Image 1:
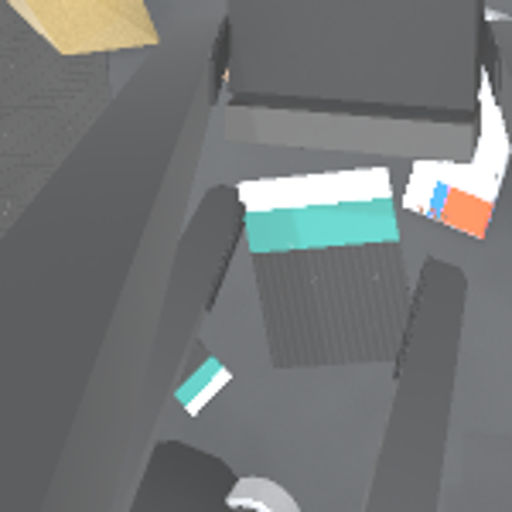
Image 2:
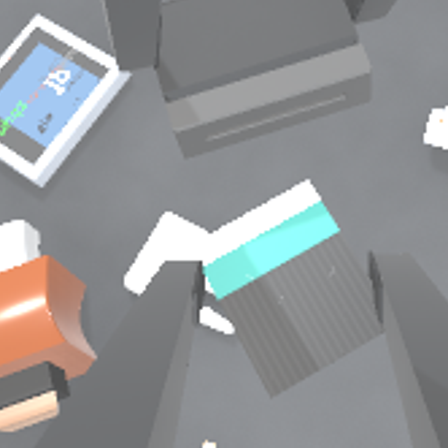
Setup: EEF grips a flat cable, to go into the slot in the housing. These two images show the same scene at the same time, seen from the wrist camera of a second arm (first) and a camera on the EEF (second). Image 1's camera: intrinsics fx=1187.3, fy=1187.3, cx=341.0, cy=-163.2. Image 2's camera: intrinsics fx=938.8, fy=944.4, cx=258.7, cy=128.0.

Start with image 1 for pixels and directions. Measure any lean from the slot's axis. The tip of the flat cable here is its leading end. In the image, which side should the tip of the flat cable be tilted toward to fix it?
Right
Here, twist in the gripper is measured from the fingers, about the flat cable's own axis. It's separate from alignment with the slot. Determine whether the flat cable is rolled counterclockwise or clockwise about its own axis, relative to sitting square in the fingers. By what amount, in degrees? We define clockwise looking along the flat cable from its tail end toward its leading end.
counterclockwise, 6 deg
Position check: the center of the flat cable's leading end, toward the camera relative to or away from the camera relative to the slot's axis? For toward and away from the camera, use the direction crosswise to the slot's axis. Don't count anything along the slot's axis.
away
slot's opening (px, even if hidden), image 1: (354, 140)
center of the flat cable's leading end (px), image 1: (311, 175)
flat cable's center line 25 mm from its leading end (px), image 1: (344, 350)
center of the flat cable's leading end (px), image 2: (249, 213)
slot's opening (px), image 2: (276, 116)
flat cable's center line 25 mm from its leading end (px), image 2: (328, 350)
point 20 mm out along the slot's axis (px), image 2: (316, 234)
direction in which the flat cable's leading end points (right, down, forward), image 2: [-0.47, -0.76, 0.45]
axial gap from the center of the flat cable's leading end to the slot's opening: 9 mm
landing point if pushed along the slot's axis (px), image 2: (233, 162)
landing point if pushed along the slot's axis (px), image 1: (312, 109)
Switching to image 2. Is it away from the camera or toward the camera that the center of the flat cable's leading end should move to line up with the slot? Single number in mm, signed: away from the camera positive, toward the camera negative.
-11
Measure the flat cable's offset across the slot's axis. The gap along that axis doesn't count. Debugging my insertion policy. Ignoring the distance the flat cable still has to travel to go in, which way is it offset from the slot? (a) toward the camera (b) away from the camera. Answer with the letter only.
b
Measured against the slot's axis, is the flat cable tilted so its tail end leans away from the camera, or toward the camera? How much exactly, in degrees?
toward, 1 deg
